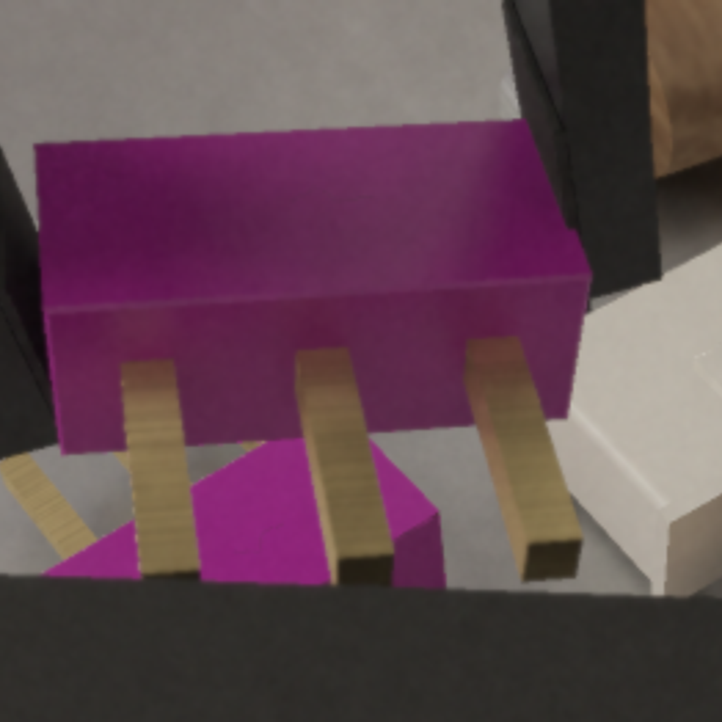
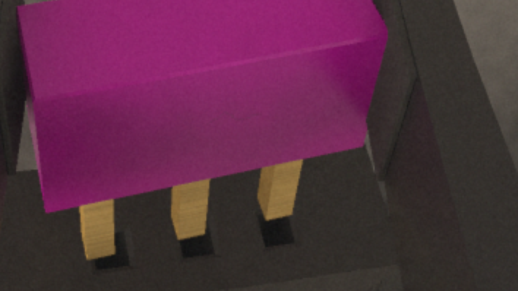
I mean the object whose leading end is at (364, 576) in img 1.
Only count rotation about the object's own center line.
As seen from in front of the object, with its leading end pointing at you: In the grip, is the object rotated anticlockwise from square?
no
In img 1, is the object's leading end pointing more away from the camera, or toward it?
toward
